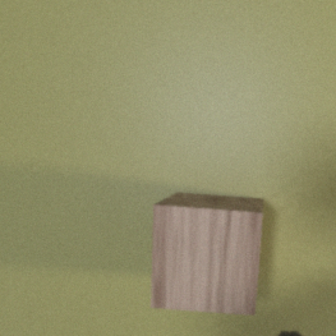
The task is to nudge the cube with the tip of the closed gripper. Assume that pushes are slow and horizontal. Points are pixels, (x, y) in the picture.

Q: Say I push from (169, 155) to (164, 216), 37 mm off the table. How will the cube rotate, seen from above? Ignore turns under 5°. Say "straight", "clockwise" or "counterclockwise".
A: counterclockwise
